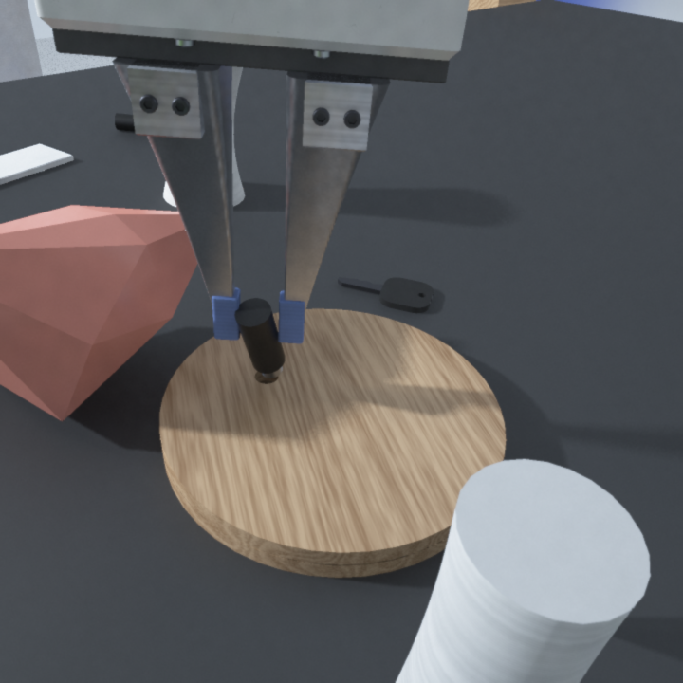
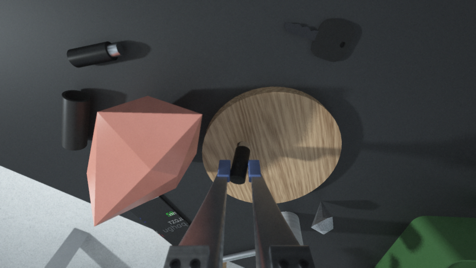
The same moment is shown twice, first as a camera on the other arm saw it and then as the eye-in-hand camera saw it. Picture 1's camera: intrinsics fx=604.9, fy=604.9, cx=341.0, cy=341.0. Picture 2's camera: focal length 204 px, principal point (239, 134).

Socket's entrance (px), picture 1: (266, 376)
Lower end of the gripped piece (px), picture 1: (272, 369)
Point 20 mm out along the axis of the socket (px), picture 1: (266, 334)
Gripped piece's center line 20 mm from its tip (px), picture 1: (261, 338)
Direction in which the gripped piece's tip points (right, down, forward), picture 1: [0.09, 0.60, 0.80]
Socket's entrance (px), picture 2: (241, 145)
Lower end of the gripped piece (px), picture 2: (244, 144)
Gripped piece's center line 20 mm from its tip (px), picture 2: (240, 163)
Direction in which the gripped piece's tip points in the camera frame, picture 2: [0.17, -0.73, 0.66]
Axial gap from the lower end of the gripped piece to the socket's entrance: 1 mm
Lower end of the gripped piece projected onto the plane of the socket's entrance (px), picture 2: (244, 143)
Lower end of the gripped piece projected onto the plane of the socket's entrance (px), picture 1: (271, 372)

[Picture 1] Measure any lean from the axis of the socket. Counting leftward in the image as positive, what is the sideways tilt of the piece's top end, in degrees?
11°

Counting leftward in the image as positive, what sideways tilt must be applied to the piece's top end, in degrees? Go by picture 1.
-11°

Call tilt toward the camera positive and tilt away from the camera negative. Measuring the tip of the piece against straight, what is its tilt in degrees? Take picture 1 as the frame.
-15°

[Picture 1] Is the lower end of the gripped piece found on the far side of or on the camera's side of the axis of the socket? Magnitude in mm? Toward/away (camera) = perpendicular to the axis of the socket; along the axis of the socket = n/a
2 mm to the far side

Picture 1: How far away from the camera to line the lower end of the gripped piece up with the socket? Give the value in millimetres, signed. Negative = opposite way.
-2
